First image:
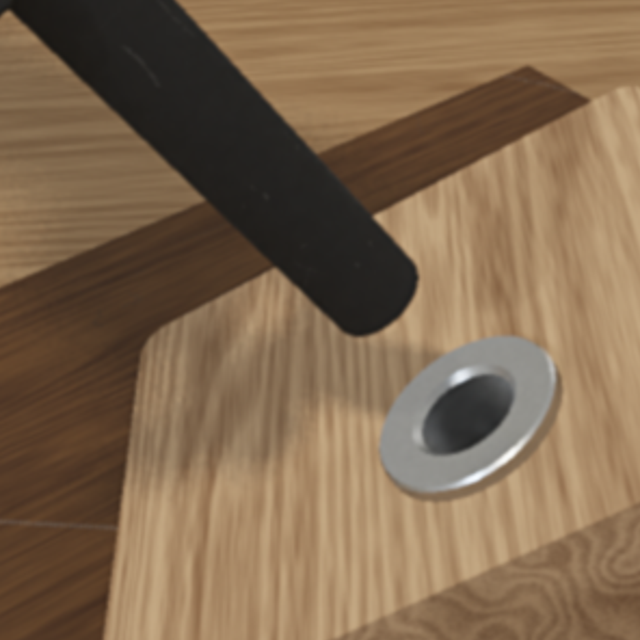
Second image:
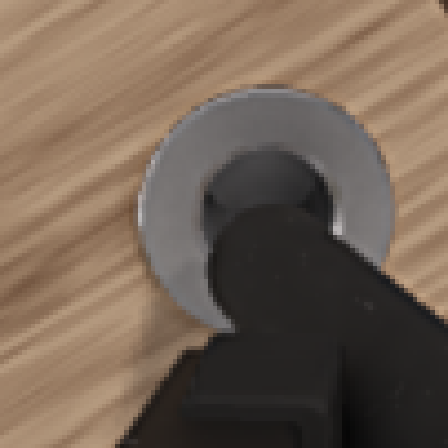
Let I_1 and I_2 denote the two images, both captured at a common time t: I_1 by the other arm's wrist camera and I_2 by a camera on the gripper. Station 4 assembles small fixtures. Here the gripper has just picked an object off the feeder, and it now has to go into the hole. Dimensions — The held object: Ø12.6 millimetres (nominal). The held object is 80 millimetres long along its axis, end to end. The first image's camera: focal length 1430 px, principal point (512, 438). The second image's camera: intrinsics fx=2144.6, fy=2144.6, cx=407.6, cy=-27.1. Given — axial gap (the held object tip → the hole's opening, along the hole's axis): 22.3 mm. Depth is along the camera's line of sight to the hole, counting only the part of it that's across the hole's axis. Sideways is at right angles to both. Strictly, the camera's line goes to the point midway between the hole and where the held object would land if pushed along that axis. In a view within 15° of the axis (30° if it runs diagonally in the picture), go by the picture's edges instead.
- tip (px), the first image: (376, 294)
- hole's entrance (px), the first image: (463, 409)
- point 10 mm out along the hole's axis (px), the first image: (426, 360)
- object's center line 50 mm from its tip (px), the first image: (101, 12)
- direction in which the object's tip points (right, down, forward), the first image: [0.48, 0.49, 0.73]
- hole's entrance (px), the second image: (268, 216)
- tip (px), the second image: (272, 269)
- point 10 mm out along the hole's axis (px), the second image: (271, 237)
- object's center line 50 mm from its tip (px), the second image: (401, 397)
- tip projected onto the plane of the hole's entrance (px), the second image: (265, 218)
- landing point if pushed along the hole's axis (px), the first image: (462, 407)

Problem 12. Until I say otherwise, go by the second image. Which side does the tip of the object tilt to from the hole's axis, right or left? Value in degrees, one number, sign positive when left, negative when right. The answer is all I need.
+9

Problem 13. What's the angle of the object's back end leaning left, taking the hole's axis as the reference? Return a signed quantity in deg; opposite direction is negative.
-9

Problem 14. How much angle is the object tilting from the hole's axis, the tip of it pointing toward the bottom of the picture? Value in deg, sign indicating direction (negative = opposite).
+3

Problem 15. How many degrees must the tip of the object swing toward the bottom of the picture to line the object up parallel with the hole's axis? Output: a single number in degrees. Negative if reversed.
-3

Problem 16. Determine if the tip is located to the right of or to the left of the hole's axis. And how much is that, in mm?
left, 0.3 mm

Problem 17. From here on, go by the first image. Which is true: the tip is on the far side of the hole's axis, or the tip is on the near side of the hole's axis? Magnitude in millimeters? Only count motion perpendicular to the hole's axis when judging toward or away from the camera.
far side, 0.4 mm
